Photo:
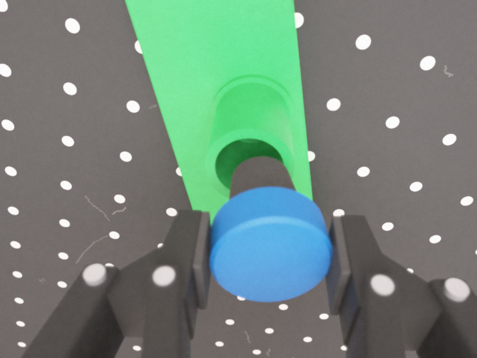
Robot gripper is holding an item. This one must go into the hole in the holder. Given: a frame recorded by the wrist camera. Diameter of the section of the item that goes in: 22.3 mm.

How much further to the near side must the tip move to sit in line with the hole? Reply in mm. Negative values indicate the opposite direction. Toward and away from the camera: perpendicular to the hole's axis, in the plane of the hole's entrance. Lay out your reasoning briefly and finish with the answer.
Tip at x=260, y=180, hole at x=249, y=168
Gap along the axis ≈ 3.3 mm
Pushed straight in, it lands at x=260, y=174
Its miss has a component of 6.0 px to the far side
Scale that way ≈ 2.5 px/mm
Offset = 6.0 / 2.5 = 2.4 mm
Answer: 2.4
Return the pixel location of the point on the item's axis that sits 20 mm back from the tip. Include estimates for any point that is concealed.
x=266, y=223
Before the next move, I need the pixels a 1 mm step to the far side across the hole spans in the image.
2.5
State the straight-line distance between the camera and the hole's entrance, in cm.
13.1 cm
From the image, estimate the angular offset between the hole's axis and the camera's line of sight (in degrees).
35
